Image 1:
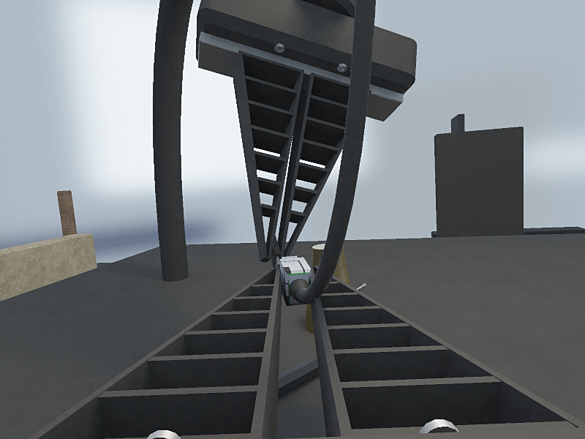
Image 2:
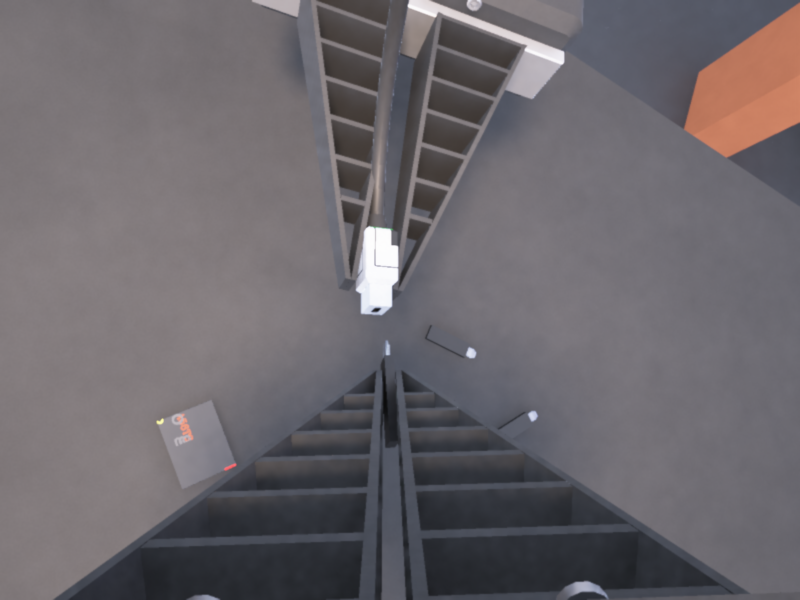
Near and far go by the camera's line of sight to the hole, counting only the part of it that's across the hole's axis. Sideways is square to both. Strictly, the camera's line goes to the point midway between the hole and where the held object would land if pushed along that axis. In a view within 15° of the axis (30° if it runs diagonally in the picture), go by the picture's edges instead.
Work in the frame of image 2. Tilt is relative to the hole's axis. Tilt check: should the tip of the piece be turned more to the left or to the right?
right
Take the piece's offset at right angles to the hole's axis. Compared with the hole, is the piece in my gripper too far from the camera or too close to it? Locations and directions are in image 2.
It's too far from the camera.
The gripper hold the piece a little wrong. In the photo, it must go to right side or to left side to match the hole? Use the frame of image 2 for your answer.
Left side
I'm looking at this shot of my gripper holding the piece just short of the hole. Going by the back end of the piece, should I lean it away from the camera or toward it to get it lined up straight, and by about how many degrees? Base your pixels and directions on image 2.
Away from the camera, 11.5°
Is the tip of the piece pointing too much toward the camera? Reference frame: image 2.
No
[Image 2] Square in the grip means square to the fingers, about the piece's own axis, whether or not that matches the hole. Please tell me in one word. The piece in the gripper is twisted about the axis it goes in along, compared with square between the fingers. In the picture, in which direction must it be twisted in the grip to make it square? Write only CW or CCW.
CCW
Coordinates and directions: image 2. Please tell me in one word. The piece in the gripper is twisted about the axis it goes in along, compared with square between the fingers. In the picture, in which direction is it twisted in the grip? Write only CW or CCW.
CW
